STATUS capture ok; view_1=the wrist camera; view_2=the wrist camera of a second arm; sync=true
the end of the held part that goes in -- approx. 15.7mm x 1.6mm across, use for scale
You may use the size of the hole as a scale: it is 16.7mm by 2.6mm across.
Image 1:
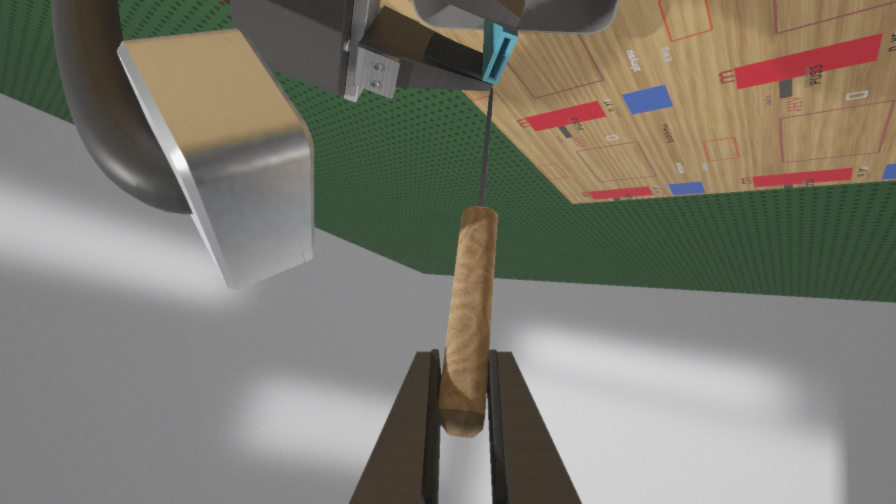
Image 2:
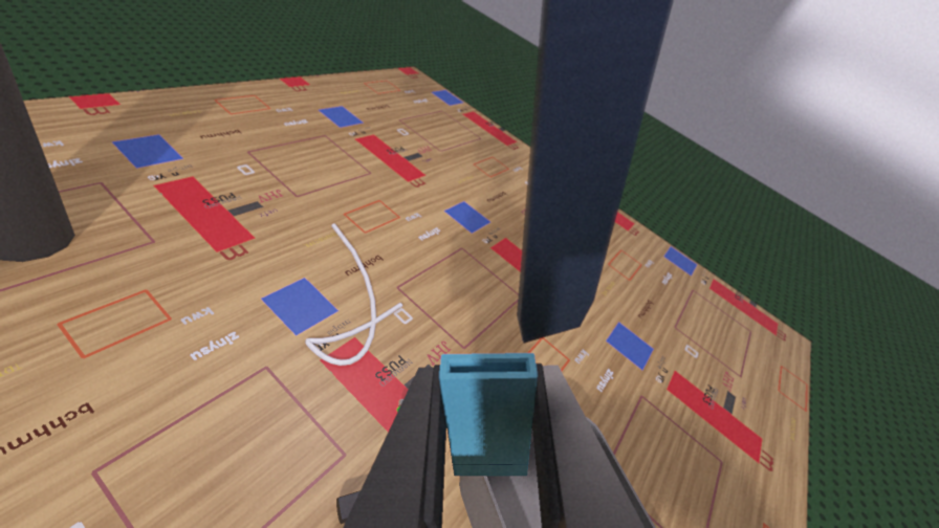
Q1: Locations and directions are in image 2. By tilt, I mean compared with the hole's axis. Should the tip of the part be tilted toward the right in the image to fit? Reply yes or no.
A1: yes
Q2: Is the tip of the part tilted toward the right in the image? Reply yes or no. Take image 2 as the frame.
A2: no
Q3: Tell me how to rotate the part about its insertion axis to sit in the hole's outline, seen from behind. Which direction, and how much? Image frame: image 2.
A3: Clockwise, 19 degrees
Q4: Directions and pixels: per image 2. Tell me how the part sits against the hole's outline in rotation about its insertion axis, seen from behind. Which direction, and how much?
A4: Counterclockwise, 19 degrees
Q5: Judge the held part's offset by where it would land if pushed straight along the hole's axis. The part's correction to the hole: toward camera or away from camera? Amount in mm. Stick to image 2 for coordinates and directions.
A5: Toward camera, 3.3 mm.
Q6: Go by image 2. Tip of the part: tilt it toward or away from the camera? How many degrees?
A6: Toward, 3°
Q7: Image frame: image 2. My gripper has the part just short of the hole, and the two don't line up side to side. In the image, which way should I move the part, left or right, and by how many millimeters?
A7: Left, 12.9 mm
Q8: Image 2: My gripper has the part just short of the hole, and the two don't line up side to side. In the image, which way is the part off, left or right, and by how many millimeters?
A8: Right, 12.9 mm
